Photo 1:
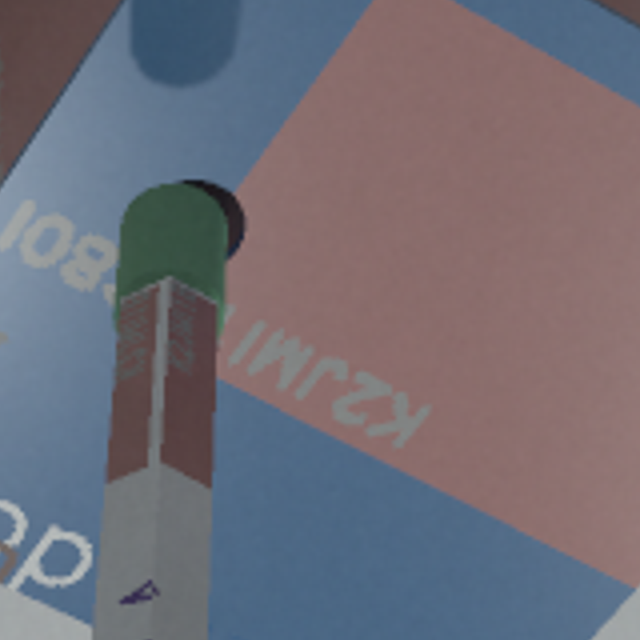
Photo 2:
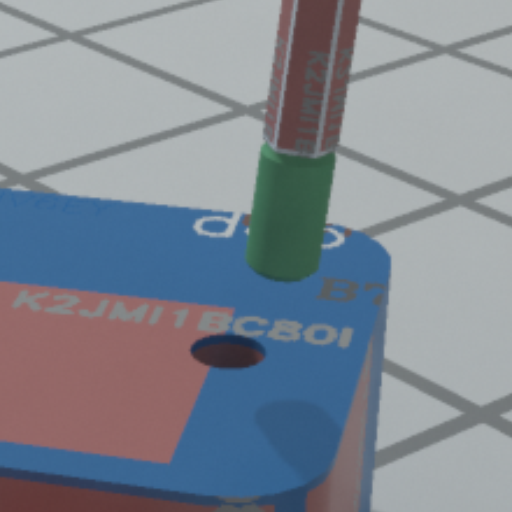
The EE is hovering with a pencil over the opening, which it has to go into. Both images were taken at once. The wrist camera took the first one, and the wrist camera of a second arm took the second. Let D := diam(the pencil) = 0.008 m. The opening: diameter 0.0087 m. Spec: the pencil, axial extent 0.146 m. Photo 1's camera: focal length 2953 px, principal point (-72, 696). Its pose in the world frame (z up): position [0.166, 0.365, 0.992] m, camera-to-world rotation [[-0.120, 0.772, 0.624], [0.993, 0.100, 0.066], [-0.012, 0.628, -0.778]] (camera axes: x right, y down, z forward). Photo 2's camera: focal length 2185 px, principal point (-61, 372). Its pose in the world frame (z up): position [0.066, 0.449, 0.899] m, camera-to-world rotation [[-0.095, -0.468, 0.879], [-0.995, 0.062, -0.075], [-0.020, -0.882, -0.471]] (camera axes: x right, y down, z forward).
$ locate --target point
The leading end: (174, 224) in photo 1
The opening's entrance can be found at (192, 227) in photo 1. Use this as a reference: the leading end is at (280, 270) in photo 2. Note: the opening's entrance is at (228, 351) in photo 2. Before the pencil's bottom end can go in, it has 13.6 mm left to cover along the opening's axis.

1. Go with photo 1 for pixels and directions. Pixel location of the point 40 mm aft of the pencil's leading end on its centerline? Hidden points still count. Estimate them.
(156, 527)
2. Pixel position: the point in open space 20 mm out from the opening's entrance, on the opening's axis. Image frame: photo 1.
(207, 361)
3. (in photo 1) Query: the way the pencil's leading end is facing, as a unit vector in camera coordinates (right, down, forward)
[0.09, -0.61, 0.78]
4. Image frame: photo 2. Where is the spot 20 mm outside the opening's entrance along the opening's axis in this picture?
(235, 189)
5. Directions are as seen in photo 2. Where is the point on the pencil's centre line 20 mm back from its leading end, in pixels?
(307, 96)
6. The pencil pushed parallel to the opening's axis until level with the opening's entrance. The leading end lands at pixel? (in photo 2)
(274, 381)
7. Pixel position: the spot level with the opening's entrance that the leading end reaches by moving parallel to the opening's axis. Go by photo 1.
(165, 137)
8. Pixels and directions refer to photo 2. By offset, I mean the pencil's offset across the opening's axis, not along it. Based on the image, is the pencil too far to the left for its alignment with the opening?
No
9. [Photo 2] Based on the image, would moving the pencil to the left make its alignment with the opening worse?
No
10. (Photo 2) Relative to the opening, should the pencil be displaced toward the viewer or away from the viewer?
Away from the viewer
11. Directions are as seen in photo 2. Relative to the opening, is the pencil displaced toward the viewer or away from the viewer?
Toward the viewer
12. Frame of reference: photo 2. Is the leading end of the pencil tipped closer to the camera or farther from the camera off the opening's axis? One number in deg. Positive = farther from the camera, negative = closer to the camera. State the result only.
-1
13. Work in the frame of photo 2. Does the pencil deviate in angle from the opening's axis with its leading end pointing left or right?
Left
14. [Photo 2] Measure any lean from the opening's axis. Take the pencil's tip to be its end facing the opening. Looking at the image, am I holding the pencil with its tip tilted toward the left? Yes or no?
Yes
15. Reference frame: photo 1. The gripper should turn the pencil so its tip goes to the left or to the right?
So the tip goes to the left.
